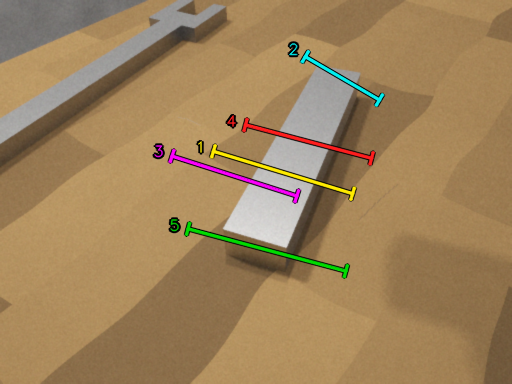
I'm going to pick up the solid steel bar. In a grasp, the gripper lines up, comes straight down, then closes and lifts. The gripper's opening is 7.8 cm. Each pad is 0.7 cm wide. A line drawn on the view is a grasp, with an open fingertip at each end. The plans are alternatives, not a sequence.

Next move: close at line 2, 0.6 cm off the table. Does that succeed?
No.

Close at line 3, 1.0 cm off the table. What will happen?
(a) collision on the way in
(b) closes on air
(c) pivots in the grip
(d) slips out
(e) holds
a

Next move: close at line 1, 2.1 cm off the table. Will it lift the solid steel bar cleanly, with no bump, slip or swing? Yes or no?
No

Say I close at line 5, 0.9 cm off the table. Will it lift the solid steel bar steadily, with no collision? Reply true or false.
false
